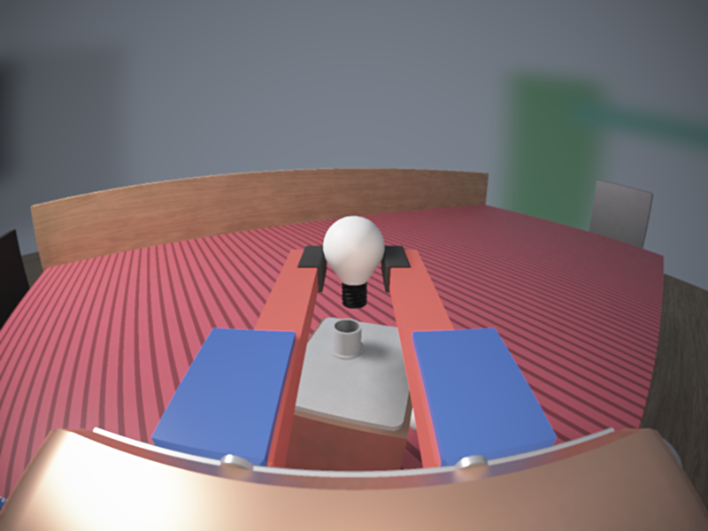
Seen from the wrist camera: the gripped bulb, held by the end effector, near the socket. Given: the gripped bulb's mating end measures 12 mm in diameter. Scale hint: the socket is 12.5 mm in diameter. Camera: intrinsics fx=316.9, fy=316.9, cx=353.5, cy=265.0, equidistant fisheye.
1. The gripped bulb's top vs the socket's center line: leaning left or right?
Left

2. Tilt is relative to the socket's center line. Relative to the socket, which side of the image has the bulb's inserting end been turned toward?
Right

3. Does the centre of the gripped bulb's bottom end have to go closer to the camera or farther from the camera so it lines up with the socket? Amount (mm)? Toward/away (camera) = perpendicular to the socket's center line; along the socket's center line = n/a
5.3 mm farther

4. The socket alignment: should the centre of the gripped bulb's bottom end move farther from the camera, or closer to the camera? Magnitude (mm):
5.3 mm farther
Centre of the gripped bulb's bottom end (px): (354, 303)
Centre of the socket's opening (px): (346, 326)
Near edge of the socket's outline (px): (346, 332)
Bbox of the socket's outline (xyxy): [334, 319, 359, 332]
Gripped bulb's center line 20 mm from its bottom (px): (354, 263)
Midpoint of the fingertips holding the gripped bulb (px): (354, 258)
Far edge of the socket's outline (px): (347, 319)
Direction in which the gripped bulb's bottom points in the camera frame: [0.01, 0.94, 0.34]
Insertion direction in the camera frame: [-0.03, 0.94, 0.35]
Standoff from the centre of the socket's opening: 15.5 mm
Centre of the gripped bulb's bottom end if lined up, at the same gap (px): (347, 298)
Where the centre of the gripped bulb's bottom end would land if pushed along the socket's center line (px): (353, 331)
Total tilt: 2°
